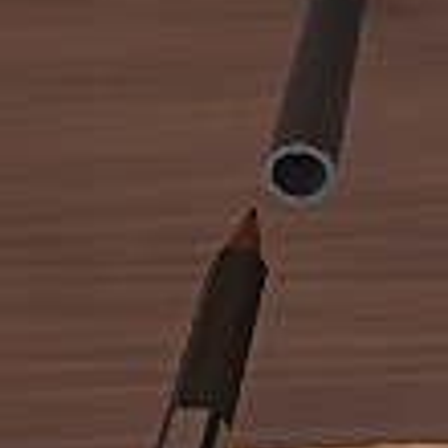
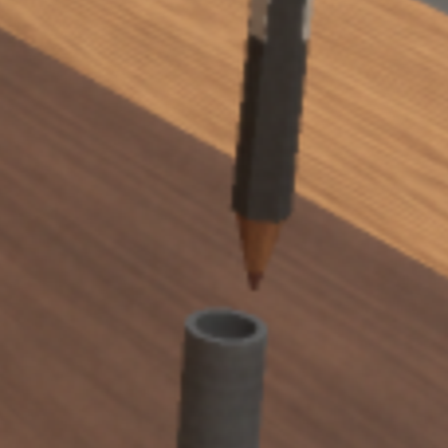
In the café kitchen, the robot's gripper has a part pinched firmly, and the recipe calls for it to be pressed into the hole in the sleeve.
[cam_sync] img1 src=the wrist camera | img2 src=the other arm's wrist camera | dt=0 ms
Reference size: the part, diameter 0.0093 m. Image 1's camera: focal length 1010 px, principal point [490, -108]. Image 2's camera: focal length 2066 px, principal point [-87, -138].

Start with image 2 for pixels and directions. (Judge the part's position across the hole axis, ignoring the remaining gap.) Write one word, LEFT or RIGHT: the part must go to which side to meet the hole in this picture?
LEFT

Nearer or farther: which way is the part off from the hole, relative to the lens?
Nearer

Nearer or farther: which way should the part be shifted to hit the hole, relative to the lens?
Farther

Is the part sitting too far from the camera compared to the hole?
No
